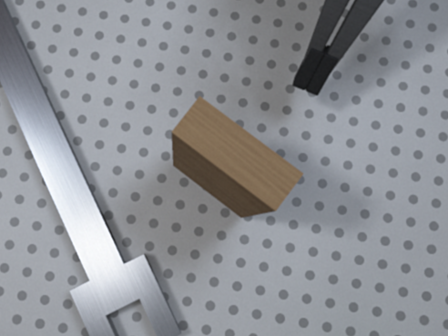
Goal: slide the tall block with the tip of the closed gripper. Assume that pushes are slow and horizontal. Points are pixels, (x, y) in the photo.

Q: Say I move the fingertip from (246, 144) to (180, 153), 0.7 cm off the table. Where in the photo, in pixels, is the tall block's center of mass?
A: (224, 168)

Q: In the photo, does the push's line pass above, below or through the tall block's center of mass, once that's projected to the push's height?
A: Above it

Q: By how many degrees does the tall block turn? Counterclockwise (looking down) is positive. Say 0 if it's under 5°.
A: 24
